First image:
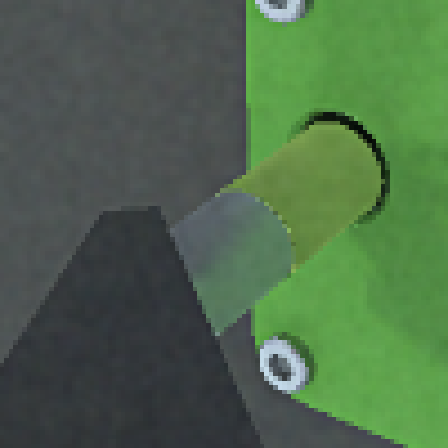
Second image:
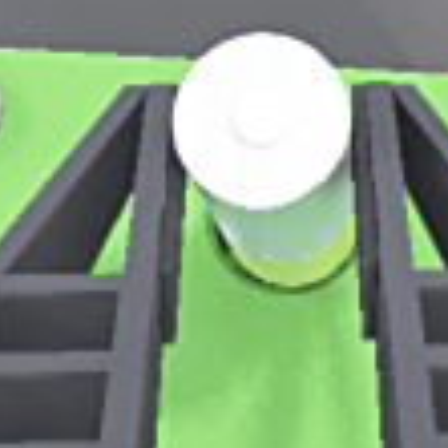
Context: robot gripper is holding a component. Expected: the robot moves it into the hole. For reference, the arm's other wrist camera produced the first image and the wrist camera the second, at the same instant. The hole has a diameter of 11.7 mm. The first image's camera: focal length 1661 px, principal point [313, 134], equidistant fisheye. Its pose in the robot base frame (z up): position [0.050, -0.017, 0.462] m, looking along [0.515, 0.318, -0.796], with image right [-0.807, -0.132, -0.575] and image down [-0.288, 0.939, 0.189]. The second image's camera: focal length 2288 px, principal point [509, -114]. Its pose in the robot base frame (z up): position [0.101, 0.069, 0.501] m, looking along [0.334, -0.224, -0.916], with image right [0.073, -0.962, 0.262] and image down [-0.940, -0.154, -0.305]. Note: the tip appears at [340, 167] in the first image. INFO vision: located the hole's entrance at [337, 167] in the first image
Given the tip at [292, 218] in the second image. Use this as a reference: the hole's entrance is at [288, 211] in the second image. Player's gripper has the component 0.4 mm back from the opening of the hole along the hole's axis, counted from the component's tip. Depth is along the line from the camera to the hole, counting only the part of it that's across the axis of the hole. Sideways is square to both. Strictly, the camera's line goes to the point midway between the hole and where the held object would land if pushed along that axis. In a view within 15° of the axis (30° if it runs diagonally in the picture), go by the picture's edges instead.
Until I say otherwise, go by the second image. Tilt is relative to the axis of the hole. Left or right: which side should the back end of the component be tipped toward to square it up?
Right

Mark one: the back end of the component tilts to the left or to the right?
left

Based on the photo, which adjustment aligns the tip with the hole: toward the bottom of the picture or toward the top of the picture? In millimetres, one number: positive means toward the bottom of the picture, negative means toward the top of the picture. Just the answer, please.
-0.7

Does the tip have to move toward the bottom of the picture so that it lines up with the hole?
no

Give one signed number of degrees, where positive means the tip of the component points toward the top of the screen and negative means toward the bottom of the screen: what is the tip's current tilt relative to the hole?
3
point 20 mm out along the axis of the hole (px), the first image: [217, 245]
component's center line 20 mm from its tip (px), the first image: [228, 254]
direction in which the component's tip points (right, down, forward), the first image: [0.54, -0.40, 0.74]
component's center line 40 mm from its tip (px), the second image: [264, 130]
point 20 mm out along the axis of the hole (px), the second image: [285, 158]
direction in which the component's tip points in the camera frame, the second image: [-0.05, 0.27, 0.96]
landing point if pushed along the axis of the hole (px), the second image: [292, 219]
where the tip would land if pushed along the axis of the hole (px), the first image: [342, 165]
